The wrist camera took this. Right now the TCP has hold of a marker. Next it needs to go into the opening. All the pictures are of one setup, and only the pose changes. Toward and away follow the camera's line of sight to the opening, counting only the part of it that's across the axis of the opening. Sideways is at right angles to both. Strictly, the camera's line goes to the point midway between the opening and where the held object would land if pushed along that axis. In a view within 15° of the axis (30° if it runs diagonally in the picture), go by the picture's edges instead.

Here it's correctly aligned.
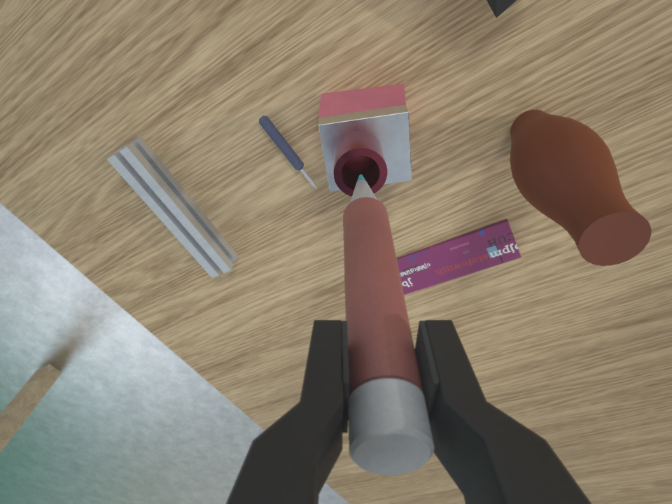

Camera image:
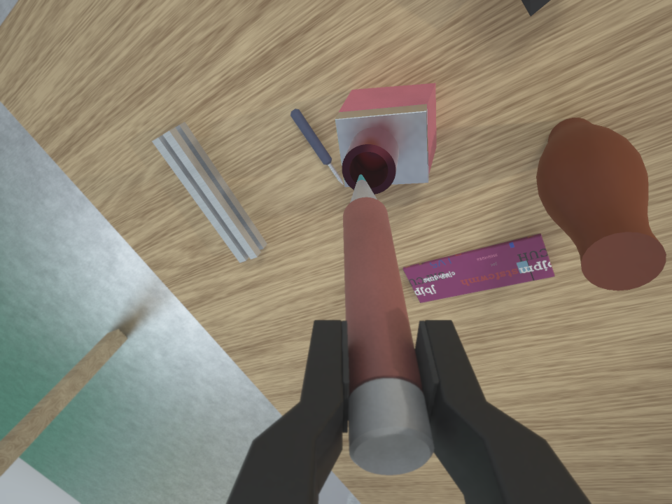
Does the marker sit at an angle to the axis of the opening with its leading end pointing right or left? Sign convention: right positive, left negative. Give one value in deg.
-10
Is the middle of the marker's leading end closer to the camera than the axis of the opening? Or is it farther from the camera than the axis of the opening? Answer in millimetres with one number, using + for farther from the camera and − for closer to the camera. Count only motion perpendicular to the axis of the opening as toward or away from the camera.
3.0
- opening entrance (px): (368, 170)
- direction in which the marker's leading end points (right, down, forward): [0.00, -0.58, 0.82]
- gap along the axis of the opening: 2.5 mm

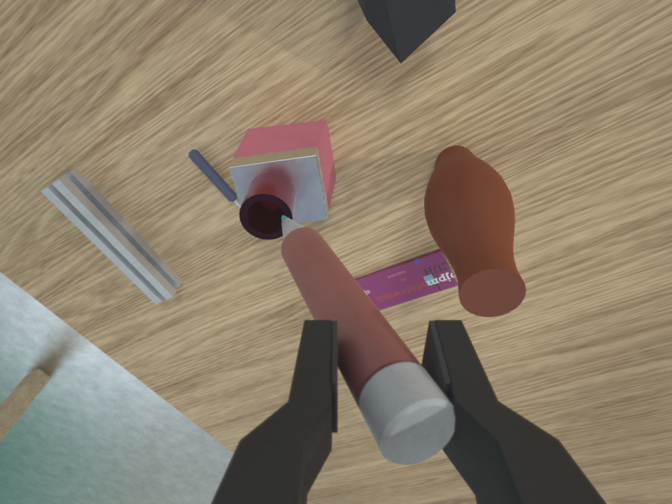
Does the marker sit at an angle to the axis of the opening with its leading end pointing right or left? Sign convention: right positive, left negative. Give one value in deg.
-15
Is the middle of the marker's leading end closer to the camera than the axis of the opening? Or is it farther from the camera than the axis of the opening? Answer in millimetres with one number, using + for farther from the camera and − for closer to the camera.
-3.1
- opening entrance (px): (266, 217)
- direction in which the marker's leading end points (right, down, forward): [-0.32, -0.40, 0.86]
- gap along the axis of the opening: 0.5 mm

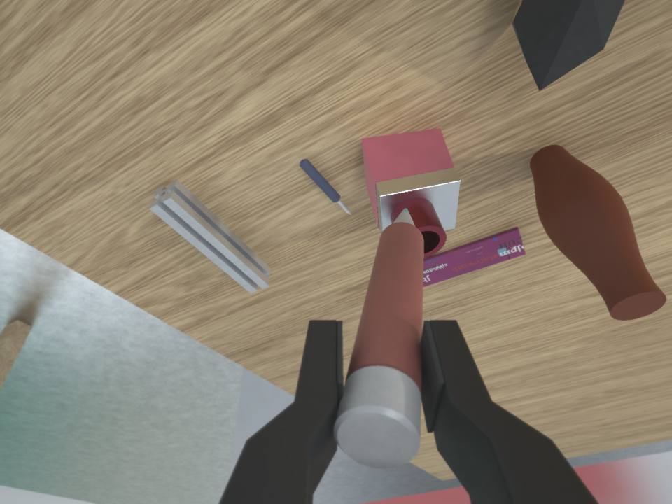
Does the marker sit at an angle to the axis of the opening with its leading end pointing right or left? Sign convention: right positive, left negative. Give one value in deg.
9
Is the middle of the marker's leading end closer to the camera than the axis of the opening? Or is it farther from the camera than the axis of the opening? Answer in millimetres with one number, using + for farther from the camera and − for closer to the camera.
-32.8
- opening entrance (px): (423, 243)
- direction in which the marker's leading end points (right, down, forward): [0.19, -0.44, 0.88]
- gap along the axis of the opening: 3.0 mm

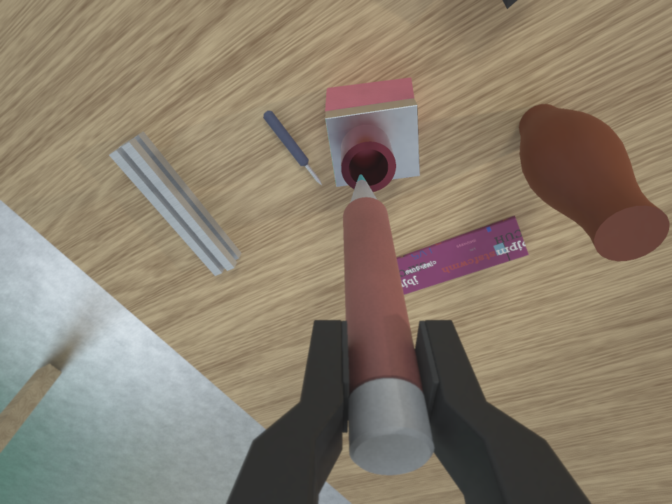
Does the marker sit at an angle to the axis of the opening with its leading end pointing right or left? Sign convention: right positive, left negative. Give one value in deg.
0
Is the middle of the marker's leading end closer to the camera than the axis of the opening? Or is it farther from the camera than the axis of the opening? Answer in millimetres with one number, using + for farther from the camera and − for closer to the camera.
3.4
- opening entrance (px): (368, 168)
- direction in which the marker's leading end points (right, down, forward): [0.00, -0.58, 0.82]
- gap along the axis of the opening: 0.6 mm

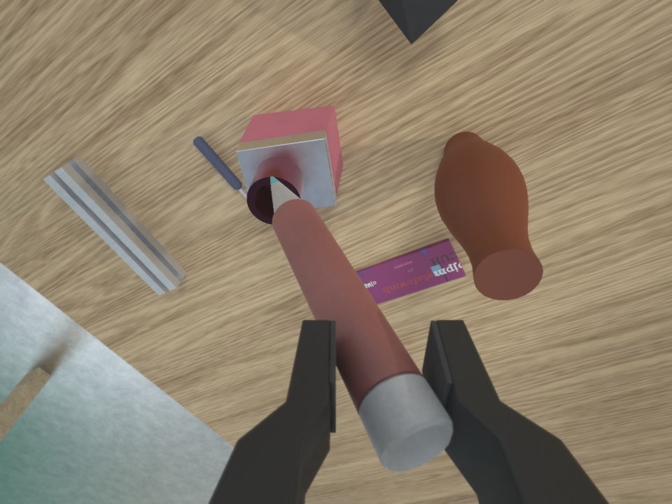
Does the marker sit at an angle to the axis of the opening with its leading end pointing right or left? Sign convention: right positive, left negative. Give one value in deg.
-20
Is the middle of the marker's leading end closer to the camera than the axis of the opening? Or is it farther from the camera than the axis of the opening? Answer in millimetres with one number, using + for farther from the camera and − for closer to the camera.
-12.4
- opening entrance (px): (273, 201)
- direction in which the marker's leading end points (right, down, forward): [-0.35, -0.56, 0.75]
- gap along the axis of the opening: 0.5 mm
